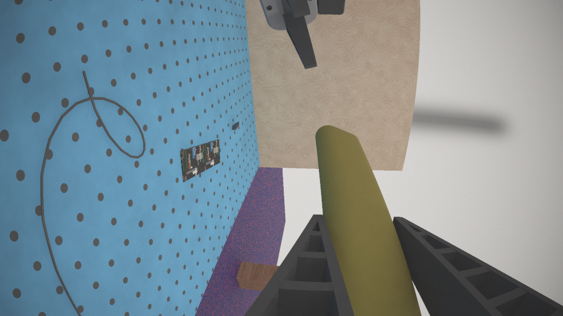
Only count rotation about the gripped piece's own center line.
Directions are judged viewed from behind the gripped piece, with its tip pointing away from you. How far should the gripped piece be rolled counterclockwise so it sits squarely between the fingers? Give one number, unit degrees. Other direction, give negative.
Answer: 18
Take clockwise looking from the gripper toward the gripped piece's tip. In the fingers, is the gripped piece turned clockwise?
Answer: Yes
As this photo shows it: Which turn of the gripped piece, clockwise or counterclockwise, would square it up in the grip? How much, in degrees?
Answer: 18 degrees counterclockwise
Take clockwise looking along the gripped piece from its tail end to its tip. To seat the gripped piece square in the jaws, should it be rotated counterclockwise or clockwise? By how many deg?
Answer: 18 degrees counterclockwise
